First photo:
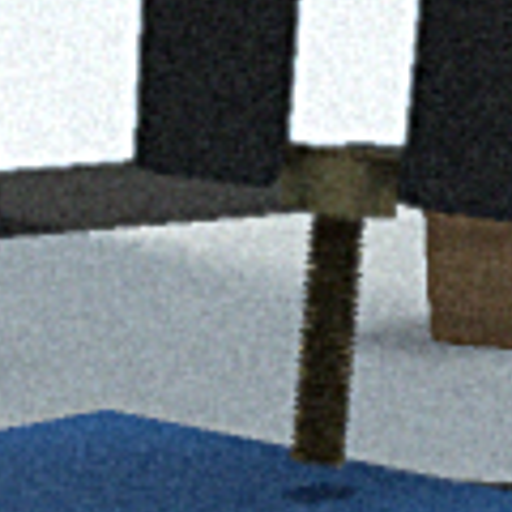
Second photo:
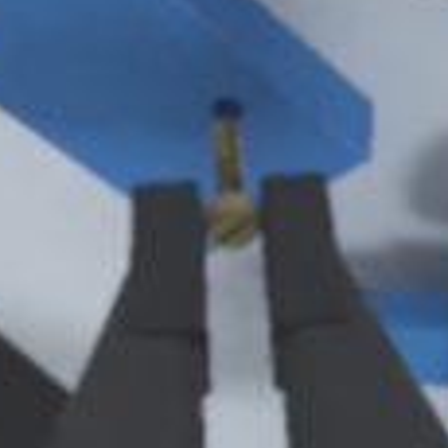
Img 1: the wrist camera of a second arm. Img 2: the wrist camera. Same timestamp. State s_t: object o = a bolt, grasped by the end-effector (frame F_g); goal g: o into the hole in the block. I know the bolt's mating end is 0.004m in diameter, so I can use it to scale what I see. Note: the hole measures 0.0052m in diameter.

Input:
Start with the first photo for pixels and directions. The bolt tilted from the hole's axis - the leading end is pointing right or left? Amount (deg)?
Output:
9° left
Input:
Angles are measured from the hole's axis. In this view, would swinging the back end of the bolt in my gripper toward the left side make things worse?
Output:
No
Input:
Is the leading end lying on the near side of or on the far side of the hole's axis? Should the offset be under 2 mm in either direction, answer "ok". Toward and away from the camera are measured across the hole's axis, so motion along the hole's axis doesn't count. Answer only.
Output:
ok
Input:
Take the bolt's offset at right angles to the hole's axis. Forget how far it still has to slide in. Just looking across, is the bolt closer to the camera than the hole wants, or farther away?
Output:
closer
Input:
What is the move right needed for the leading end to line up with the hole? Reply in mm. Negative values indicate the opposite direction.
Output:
0.0
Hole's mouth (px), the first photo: [319, 493]
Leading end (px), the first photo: [317, 460]
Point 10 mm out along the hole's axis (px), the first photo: [307, 348]
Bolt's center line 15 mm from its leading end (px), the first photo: [336, 235]
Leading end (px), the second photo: [226, 128]
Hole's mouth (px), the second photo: [226, 110]
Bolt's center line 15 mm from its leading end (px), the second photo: [230, 202]
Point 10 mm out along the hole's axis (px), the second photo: [218, 158]
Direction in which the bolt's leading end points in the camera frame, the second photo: [-0.06, -0.70, 0.71]
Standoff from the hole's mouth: 2.6 mm
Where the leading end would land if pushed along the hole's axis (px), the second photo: [228, 116]
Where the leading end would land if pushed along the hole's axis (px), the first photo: [319, 497]
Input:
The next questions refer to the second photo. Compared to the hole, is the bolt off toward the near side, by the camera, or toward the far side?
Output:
Toward the far side, 1.2 mm.
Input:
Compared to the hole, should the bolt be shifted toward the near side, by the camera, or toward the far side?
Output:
Toward the near side, 1.2 mm.
